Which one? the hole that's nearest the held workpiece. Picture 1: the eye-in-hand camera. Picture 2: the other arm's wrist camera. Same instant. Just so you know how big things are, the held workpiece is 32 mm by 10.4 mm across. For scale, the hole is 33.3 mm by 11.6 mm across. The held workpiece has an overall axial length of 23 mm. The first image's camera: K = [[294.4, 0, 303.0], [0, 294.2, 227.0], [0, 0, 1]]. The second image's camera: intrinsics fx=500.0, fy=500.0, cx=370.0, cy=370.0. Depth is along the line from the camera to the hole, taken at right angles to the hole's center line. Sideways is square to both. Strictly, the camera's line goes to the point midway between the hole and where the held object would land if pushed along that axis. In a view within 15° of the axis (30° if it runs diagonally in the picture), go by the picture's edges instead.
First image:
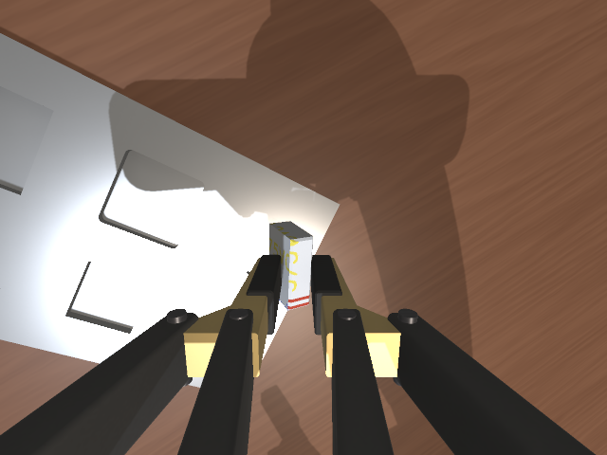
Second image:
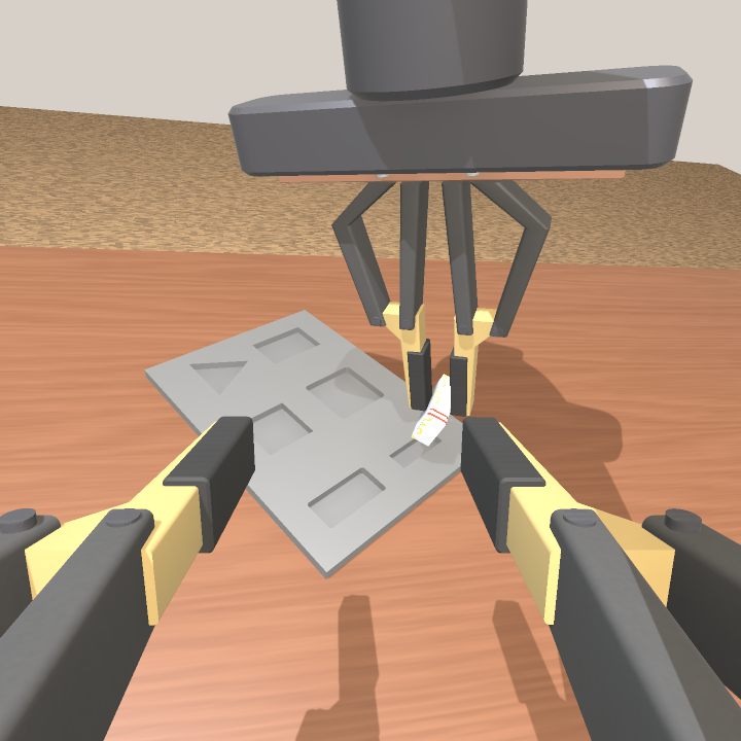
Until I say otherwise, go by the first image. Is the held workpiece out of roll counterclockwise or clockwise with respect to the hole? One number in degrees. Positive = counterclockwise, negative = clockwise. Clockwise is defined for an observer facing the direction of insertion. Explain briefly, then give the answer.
Across its leading end, its midline runs from (270, 255) to (286, 252)
Matched to the hole, that would run from (271, 251) to (285, 256)
So it's rolled about 27° counterclockwise
=> 27

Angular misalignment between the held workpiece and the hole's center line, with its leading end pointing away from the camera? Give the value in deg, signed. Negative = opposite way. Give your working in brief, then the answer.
Leading end at (278, 253)
20 mm back along its center line: (298, 272)
If it were straight, that would be at (285, 268)
The difference has a component of 9.6 px away from the camera
At about 2.24 px/mm, that's 9.6 / 2.24 = 4.3 mm
Its rear end leans asin(4.3 / 20) = 12° that way, so its leading end points towards the camera
=> -12

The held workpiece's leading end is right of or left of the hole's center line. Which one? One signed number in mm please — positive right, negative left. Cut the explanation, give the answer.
3.3

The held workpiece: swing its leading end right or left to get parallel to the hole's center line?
right

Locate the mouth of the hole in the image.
(269, 249)

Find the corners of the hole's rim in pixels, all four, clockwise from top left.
(272, 217), (292, 226), (265, 280), (246, 273)

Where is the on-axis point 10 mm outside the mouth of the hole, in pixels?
(271, 255)

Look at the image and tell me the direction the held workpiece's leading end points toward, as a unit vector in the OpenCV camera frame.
[-0.48, -0.31, 0.82]

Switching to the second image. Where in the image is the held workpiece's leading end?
(427, 421)

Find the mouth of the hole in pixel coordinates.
(416, 448)

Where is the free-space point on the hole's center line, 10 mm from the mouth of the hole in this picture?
(419, 435)

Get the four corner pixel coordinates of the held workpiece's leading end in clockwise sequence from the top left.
(428, 398), (441, 405), (426, 445), (412, 437)

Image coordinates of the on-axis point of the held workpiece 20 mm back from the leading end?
(442, 401)

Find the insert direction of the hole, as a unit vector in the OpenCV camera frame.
[-0.11, 0.78, 0.62]

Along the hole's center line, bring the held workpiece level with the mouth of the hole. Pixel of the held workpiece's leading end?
(421, 445)

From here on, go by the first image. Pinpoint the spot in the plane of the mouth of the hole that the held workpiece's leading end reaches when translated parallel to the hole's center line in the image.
(273, 243)

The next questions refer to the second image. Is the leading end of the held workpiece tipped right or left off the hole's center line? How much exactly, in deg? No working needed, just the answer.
left, 15 degrees

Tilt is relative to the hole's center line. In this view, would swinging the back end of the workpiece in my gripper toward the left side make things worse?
No
